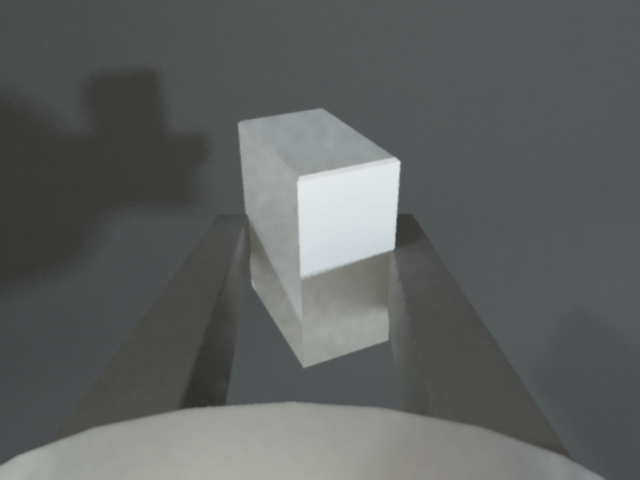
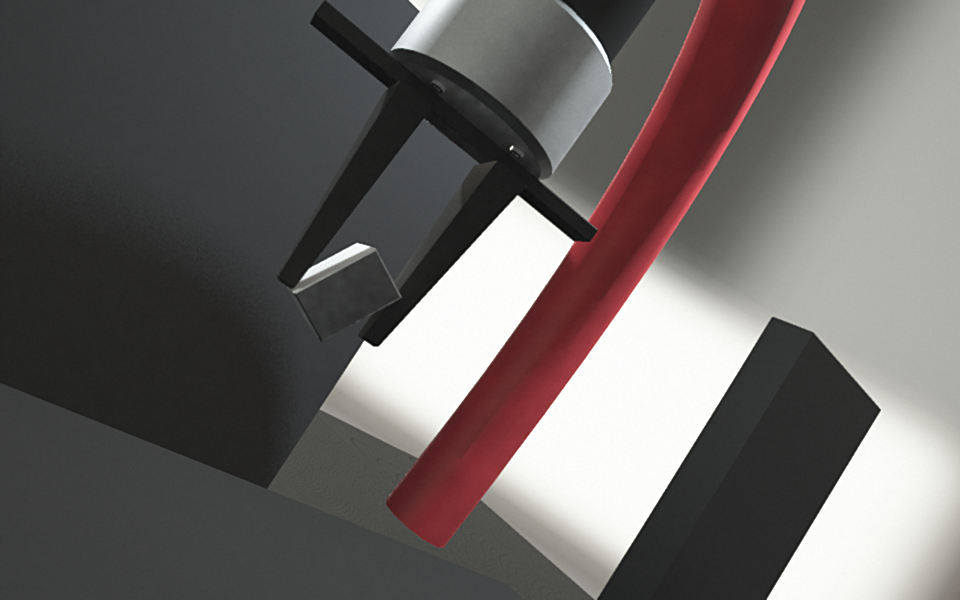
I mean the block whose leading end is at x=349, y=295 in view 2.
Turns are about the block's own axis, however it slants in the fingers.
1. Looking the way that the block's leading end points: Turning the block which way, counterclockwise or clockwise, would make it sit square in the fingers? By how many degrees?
Clockwise, 25°
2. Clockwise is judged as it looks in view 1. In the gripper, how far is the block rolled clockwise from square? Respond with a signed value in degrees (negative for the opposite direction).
-25
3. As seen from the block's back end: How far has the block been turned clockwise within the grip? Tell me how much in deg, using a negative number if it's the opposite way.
-25
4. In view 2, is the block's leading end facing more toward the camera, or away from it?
Toward
